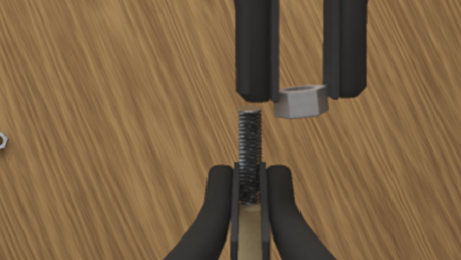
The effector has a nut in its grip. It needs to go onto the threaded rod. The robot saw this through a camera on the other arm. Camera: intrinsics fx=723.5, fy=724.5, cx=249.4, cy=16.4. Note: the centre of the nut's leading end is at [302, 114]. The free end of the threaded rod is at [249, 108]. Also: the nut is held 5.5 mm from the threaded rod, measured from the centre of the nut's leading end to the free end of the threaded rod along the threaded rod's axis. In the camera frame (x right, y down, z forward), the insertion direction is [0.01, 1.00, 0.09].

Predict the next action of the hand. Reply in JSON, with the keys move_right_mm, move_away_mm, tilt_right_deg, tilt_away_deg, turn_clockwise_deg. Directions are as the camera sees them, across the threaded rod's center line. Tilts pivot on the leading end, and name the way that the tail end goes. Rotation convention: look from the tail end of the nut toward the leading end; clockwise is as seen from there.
{"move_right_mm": -11.5, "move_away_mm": 30.5, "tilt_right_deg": 6, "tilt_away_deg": -4, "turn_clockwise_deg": 0}
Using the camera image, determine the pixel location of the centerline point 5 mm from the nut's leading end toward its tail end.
[299, 89]
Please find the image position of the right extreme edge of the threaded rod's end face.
[261, 108]
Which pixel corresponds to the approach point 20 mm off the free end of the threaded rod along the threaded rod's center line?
[249, 26]
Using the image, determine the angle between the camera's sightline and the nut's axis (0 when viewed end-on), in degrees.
80.9°
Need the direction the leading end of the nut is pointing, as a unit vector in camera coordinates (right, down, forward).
[0.11, 0.99, 0.02]
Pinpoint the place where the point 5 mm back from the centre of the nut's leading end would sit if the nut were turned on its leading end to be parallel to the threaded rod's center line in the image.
[301, 89]
